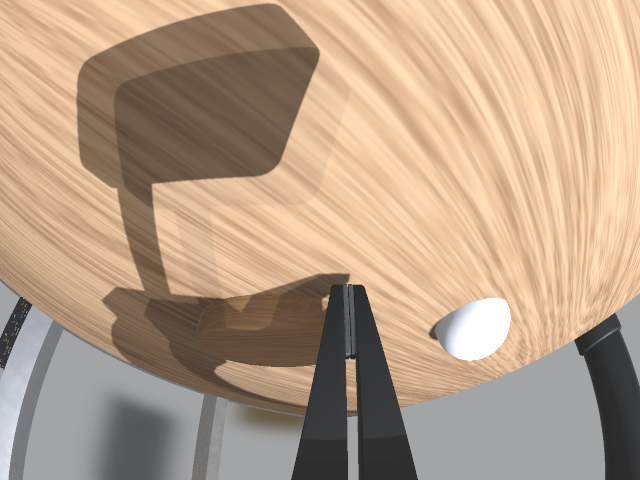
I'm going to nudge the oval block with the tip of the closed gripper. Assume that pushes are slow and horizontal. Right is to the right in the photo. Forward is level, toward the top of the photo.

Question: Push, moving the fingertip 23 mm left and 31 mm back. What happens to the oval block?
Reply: It slides along with almost no turn.
